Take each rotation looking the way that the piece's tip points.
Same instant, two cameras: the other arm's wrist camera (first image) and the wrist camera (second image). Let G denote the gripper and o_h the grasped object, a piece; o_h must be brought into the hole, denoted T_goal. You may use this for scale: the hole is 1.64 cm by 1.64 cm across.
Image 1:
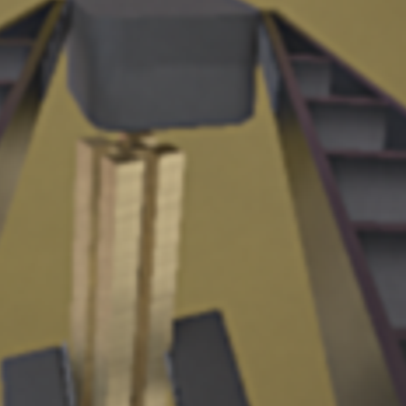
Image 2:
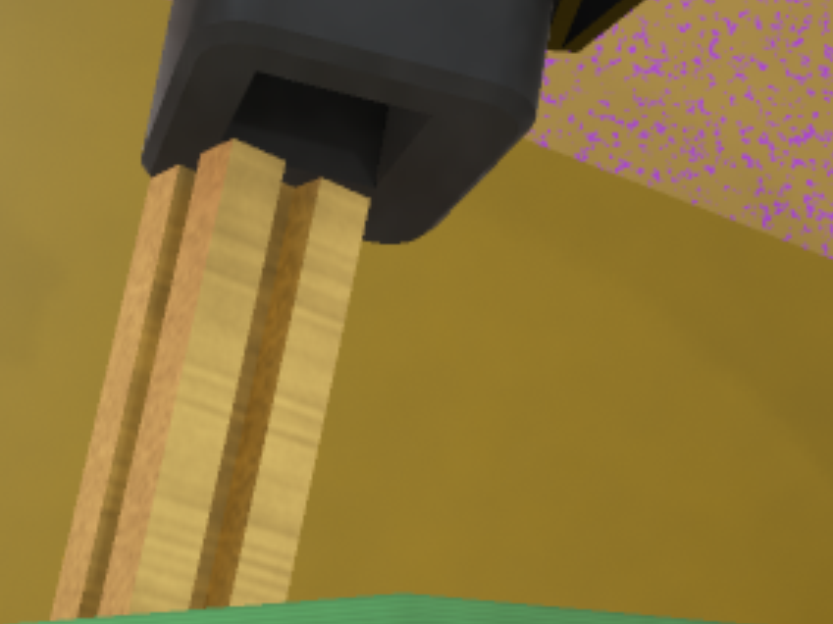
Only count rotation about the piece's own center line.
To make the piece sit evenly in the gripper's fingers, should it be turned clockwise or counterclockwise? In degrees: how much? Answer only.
counterclockwise, 26°
